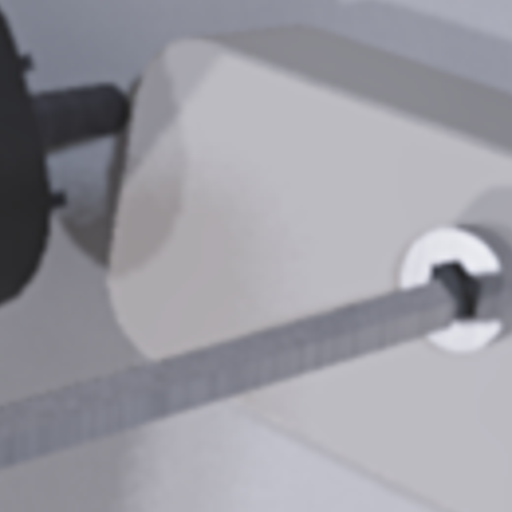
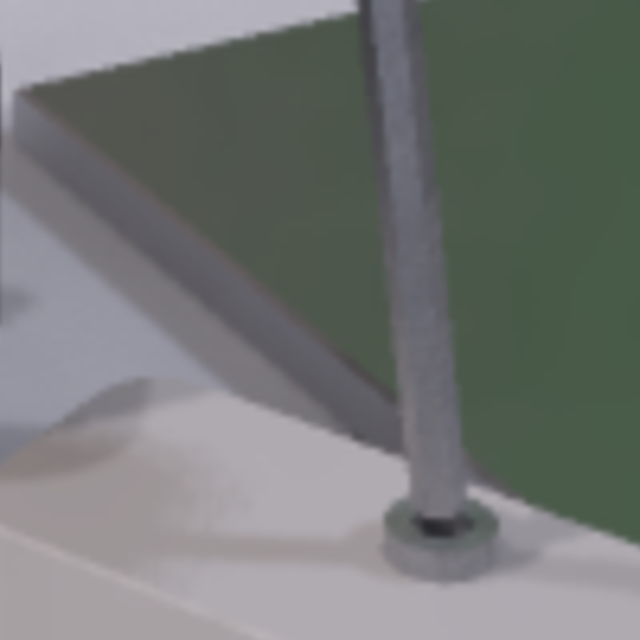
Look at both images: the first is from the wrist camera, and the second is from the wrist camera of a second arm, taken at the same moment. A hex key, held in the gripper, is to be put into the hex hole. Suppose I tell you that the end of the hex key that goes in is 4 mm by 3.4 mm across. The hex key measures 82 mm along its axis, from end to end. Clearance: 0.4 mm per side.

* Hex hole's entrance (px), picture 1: (452,290)
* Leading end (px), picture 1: (437,305)
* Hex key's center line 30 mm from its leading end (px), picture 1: (88,411)
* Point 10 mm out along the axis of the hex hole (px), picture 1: (363,313)
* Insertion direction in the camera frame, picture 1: [0.76, -0.09, 0.64]
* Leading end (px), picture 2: (439,507)
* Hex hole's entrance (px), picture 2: (442,521)
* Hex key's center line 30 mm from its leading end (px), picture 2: (400,130)
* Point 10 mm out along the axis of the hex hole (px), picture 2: (454,401)
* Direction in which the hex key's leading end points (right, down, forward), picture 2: [0.13, 0.75, 0.65]
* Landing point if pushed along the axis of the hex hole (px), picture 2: (437,526)
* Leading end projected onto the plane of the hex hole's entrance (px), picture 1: (451,301)
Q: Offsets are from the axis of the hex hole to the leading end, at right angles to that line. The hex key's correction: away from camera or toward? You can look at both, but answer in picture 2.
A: Away from the camera.
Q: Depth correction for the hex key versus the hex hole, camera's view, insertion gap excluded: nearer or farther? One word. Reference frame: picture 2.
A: farther
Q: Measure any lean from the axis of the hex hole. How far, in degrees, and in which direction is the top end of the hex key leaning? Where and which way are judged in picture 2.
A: 10° to the left
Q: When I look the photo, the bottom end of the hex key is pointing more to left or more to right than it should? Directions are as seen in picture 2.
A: right
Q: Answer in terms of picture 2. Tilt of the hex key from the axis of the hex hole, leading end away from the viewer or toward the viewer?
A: Away
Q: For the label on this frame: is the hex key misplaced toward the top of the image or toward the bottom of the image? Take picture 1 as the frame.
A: Bottom
